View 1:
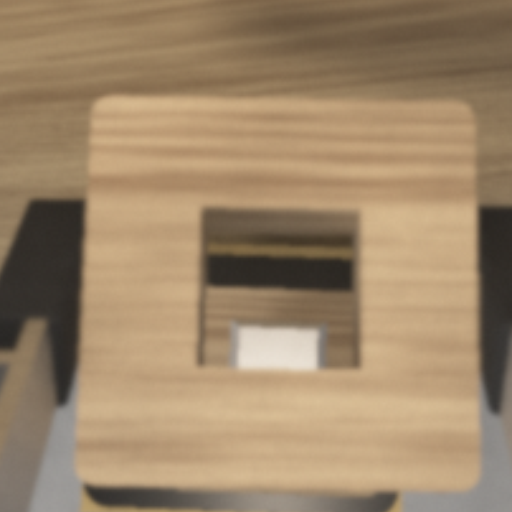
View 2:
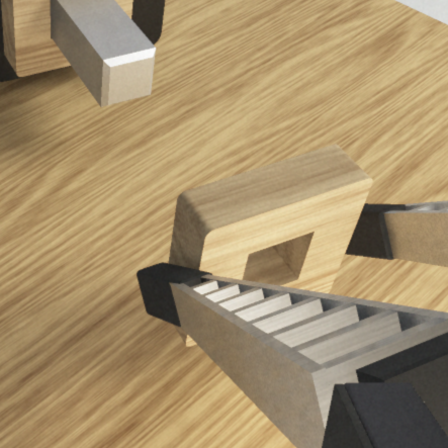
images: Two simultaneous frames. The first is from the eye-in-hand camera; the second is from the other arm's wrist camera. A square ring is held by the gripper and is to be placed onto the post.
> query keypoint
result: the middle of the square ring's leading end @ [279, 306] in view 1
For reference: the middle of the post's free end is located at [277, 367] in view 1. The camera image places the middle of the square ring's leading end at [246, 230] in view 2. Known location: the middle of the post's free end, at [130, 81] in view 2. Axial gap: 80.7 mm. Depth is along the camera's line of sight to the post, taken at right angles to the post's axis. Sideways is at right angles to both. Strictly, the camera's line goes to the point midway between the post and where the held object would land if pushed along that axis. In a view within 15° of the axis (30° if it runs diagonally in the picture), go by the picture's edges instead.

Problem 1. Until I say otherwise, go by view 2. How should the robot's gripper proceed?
It's lined up and straight, so guide it straight on.
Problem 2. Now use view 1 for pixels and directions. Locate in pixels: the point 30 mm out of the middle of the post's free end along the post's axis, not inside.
[277, 349]
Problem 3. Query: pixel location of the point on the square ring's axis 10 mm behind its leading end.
[279, 294]
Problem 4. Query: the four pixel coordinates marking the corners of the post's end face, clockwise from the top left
[239, 327], [317, 329], [315, 408], [236, 405]
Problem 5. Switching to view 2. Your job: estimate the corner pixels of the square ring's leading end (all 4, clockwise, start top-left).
[177, 192], [340, 141], [300, 261], [161, 310]
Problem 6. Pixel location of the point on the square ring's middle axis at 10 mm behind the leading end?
[264, 253]
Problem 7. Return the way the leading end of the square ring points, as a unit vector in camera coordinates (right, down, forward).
[-0.39, -0.68, 0.61]
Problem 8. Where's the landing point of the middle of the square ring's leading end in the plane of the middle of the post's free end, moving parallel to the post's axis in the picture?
[129, 81]
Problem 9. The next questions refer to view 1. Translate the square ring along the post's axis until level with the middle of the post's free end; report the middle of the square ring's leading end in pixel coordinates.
[278, 367]
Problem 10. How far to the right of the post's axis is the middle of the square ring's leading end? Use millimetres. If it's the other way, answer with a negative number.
0
